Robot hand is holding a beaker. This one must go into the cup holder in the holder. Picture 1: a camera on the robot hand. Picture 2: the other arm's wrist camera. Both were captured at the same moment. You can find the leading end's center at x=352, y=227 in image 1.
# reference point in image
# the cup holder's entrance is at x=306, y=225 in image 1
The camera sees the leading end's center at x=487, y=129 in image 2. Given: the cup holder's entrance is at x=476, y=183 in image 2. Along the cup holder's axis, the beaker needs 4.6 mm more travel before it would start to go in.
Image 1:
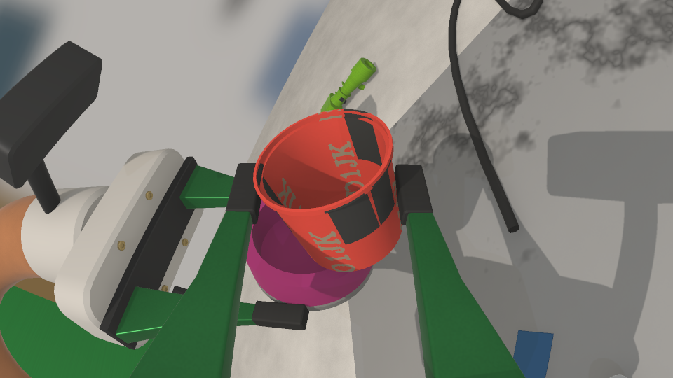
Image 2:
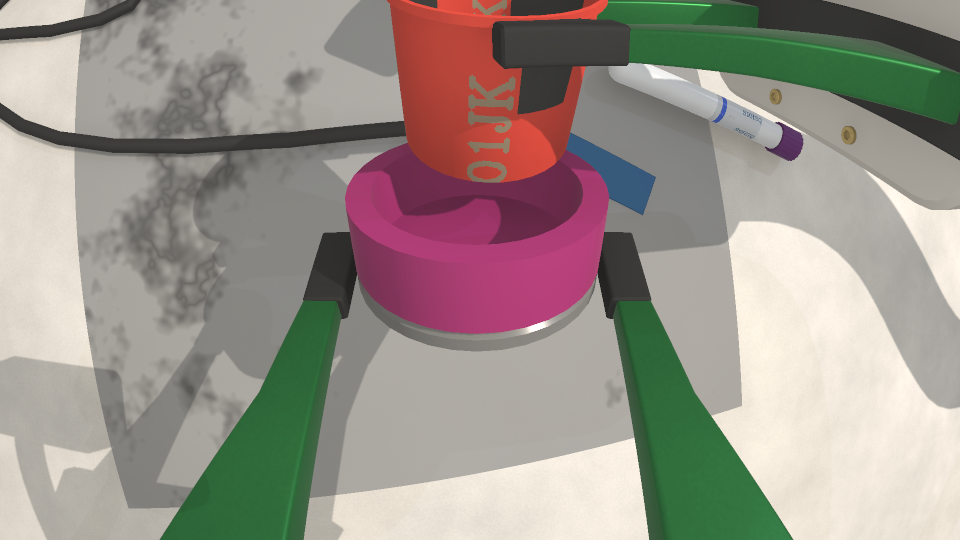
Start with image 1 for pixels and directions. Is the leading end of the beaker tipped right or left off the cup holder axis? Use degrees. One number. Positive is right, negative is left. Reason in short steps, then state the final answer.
Leading end at x=352, y=227
30 mm back along its center line: x=329, y=175
If it were straight, that would be at x=349, y=173
The difference has a component of 19.9 px left
At about 2.99 px/mm, that's 19.9 / 2.99 = 6.7 mm
Its tail end leans asin(6.7 / 30) = 13° that way, so its leading end points right
Answer: +13

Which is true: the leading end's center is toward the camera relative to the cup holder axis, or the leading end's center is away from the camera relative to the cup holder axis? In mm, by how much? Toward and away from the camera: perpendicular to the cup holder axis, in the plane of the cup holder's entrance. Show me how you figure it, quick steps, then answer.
Image 1: leading end at x=352, y=227, cup holder at x=306, y=225
Image 2: leading end at x=487, y=129, cup holder at x=476, y=183
Let g be the gap along the axis, d the offset away from image 1's camera, and s the offset to the right in image 1
s ≈ 18.3 mm
In image 1 it looks -4.4 mm out along the axis: 0.62 g + 0.78 d - 0.08 s = -4.4
In image 2 it looks 13.5 mm out along the axis: 0.88 g - 0.12 d + 0.46 s = 13.5
Solving: g = 4.7 mm, d = -7.5 mm
Answer: Toward, 7.5 mm
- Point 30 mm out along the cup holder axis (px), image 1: x=295, y=174
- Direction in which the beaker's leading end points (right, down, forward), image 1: [0.29, 0.66, 0.70]
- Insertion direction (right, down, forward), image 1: [0.07, 0.68, 0.73]
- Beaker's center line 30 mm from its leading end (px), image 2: x=493, y=18
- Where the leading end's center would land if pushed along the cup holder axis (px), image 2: x=487, y=146
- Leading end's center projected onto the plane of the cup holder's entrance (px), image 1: x=352, y=234

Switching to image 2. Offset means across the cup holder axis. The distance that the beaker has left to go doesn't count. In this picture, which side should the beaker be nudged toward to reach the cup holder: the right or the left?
It should be nudged toward the left.

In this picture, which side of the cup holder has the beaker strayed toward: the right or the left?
It has strayed toward the right.
